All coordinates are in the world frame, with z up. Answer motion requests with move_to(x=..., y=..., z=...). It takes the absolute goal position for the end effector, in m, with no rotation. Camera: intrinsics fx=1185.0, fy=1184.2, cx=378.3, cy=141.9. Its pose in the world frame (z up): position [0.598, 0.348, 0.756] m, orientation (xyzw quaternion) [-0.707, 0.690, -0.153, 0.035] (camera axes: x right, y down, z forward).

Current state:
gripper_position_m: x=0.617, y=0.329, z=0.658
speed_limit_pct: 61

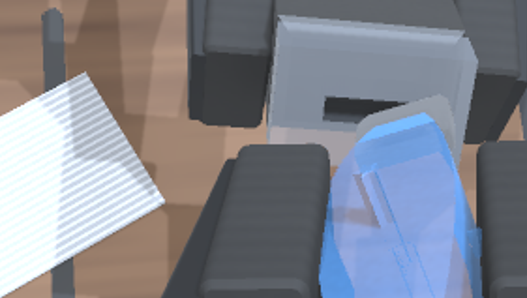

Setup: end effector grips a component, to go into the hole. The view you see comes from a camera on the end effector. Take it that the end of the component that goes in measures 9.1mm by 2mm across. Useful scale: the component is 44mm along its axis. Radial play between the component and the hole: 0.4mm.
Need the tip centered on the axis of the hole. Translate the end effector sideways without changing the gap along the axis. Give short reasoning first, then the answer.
Now at x=0.617, y=0.329, z=0.658
Move by x=-0.003, y=0.002, z=-0.003
x: 0.617 - 0.003 = 0.614
y: 0.329 + 0.002 = 0.331
z: 0.658 - 0.003 = 0.655
Final answer: move_to(x=0.614, y=0.331, z=0.655)
